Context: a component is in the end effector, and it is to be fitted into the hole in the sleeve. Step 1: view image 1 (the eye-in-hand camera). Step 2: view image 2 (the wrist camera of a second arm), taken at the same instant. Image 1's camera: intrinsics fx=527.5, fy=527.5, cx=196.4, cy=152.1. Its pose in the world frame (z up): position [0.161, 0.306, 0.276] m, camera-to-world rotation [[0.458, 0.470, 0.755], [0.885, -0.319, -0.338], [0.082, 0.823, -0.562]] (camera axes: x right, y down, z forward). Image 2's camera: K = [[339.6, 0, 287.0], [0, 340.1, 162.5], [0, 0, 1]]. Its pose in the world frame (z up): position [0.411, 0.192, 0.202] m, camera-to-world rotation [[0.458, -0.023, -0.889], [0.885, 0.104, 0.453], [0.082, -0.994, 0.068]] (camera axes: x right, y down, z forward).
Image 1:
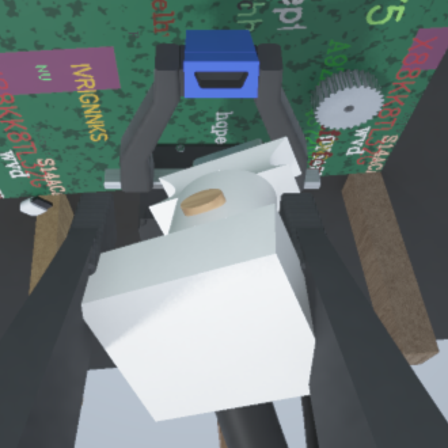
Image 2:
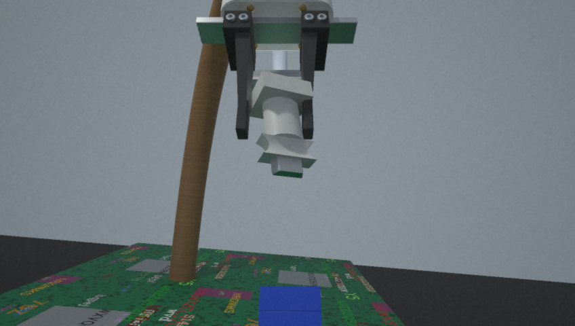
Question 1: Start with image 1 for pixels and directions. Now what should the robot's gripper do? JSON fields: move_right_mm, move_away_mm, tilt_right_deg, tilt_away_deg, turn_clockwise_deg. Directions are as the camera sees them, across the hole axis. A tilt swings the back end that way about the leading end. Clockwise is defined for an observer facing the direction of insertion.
{"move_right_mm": -0.2, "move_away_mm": 2.0, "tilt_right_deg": 7, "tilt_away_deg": 1, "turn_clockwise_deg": 24}
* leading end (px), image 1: (230, 158)
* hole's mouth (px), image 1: (221, 80)
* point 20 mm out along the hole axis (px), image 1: (223, 104)
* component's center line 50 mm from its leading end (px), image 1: (211, 319)
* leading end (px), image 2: (289, 174)
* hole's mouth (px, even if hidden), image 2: (289, 289)
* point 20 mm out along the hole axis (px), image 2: (289, 242)
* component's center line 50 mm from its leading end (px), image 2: (279, 99)
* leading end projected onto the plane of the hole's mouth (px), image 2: (289, 290)
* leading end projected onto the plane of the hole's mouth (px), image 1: (221, 74)
